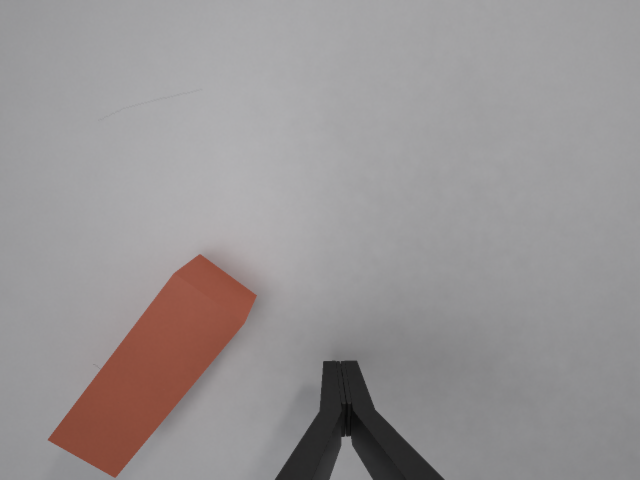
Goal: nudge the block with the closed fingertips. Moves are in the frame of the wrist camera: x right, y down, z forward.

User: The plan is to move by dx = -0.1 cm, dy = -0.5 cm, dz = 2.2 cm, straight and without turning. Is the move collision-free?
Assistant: No.
